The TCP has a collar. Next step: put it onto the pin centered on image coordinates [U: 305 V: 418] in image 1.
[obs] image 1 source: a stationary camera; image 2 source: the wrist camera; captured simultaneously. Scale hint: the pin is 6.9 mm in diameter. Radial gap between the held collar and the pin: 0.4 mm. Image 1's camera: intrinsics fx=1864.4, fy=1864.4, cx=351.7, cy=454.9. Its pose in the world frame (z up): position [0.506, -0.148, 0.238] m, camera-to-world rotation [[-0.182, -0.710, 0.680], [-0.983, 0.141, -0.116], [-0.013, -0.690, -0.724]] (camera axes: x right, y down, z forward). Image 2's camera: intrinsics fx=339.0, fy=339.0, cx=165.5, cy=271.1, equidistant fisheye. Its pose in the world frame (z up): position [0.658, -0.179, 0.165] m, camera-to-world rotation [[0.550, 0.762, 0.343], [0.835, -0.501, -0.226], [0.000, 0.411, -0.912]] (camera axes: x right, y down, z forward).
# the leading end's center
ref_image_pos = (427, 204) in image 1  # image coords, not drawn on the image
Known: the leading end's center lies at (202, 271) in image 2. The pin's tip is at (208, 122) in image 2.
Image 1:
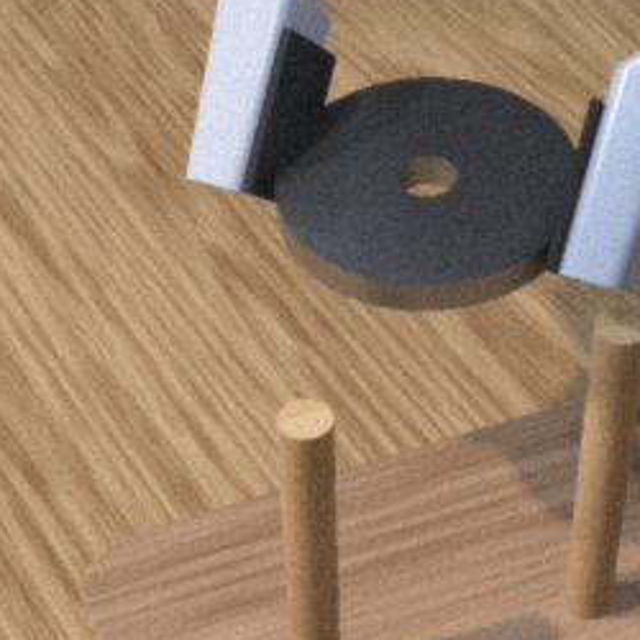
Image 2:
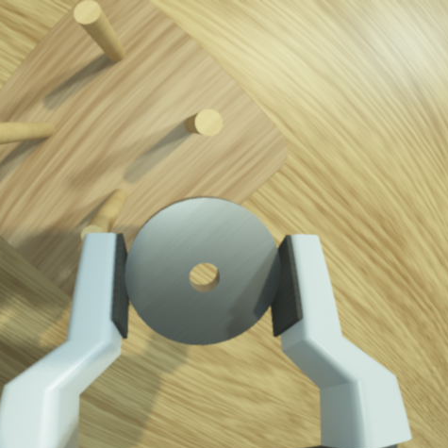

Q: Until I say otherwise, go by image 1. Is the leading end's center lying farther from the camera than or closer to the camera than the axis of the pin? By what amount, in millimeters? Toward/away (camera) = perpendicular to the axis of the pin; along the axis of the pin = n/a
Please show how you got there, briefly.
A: Leading end at (427, 204), pin at (305, 418)
Gap along the axis ≈ 4.9 mm
Pushed straight on, it lands at (427, 233)
Its miss has a component of 184.0 px farther from the camera
Scale that way ≈ 5.32 px/mm
Offset = 184.0 / 5.32 = 34.6 mm
Final answer: Farther, 34.6 mm

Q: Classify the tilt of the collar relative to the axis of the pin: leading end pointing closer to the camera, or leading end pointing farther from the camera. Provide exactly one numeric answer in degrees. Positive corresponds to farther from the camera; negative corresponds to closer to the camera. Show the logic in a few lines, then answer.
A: If it were straight, the collar would be seen about 51° from end-on
It's seen about 47° from end-on
Its tail end leans 51 - 47 = 4° closer to the camera, so its leading end points farther from the camera
Final answer: +4

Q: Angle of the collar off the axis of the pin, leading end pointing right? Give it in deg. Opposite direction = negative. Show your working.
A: Leading end at (427, 204)
10 mm back along its center line: (426, 145)
If it were straight, that would be at (429, 142)
The difference has a component of 3.0 px left
At about 7.86 px/mm, that's 3.0 / 7.86 = 0.4 mm
Its tail end leans asin(0.4 / 10) = 2° that way, so its leading end points right
Final answer: +2
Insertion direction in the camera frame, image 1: [0.01, 0.69, 0.72]
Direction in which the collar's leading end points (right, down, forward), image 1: [0.05, 0.64, 0.77]
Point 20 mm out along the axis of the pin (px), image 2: (221, 121)
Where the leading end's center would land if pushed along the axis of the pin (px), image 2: (200, 263)

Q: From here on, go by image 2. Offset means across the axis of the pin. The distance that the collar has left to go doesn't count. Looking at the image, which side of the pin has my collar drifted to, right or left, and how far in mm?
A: Left, 1.0 mm

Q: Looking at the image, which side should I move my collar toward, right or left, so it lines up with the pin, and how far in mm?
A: Right, 1.0 mm
